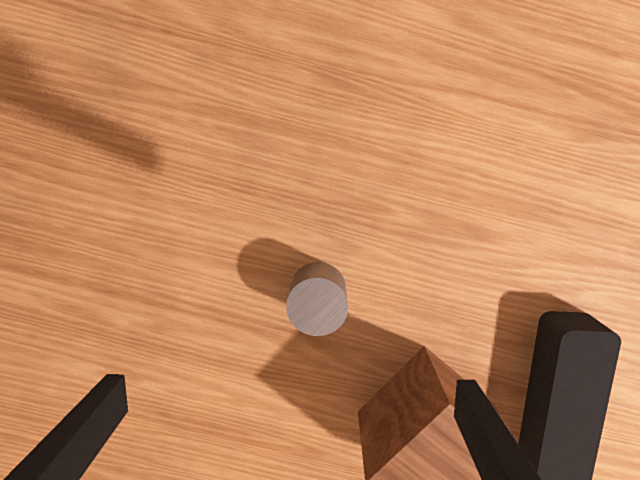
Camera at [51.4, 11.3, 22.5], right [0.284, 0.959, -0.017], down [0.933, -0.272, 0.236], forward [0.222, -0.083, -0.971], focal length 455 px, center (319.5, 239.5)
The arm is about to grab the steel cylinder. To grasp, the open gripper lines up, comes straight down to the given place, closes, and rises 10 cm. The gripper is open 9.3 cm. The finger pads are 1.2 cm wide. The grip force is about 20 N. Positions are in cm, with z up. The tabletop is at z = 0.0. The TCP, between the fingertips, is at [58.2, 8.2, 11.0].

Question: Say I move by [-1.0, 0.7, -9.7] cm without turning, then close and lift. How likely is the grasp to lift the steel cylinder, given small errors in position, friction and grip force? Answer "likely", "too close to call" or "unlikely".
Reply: unlikely

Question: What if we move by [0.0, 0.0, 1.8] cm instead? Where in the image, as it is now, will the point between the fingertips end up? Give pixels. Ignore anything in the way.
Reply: [283, 437]

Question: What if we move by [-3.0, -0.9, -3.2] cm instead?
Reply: [245, 273]

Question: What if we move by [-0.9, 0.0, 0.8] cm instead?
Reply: [276, 381]

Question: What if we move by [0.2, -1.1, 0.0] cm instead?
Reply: [256, 411]
